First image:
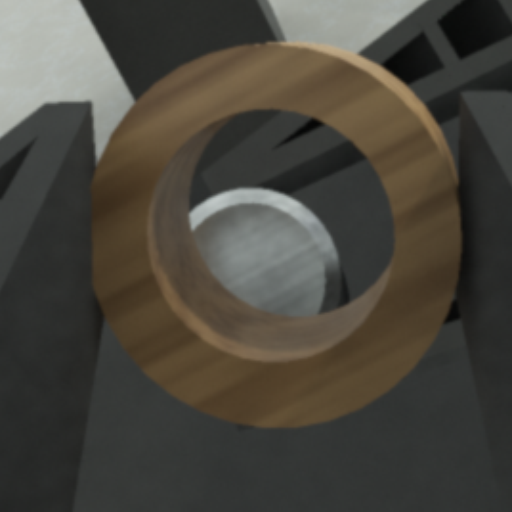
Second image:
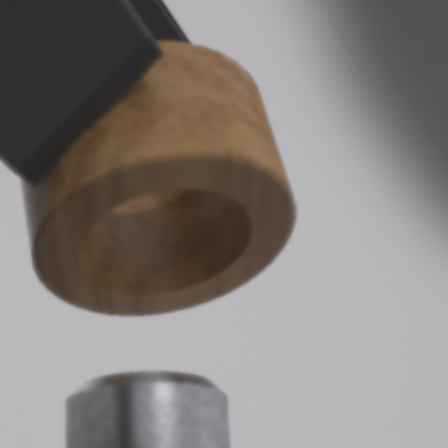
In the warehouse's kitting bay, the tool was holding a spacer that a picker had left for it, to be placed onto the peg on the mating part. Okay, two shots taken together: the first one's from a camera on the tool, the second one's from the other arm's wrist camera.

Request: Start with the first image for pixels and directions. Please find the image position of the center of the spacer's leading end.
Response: (295, 206)

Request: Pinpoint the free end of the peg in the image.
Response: (250, 278)

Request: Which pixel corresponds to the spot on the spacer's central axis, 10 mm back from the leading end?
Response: (274, 229)

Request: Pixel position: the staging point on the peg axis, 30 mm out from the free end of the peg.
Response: (237, 245)

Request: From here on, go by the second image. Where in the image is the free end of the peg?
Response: (145, 386)

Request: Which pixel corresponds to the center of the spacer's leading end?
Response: (165, 246)

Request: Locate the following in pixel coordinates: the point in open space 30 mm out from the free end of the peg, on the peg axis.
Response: (135, 81)

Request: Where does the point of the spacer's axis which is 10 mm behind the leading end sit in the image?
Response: (144, 157)

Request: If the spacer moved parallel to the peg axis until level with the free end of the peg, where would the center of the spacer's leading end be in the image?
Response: (170, 372)

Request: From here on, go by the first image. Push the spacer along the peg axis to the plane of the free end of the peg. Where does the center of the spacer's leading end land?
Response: (293, 222)

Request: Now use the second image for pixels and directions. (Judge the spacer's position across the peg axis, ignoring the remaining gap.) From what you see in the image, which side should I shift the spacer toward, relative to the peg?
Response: The left

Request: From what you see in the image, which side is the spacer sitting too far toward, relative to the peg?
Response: The right

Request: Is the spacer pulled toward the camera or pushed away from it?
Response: pulled

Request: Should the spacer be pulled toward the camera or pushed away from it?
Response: pushed

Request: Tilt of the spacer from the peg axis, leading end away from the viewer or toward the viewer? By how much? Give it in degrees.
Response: Toward, 13.8°

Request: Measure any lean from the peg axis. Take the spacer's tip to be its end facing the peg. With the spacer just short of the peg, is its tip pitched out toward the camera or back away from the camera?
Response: Out toward the camera

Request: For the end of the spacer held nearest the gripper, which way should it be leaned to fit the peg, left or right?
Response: right

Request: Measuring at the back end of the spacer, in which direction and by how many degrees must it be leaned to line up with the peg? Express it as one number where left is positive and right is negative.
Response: -8.6°

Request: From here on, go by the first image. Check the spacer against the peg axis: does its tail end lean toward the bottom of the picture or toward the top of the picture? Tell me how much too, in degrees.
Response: Down, 14.1°

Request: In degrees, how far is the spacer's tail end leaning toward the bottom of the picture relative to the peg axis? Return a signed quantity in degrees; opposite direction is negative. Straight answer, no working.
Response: 14.1

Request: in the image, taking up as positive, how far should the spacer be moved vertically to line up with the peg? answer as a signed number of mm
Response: -4.2 mm

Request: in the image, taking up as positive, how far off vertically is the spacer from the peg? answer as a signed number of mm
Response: +4.2 mm

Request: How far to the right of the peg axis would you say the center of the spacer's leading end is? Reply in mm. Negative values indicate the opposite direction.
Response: 3.4

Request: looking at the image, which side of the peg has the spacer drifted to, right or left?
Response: right
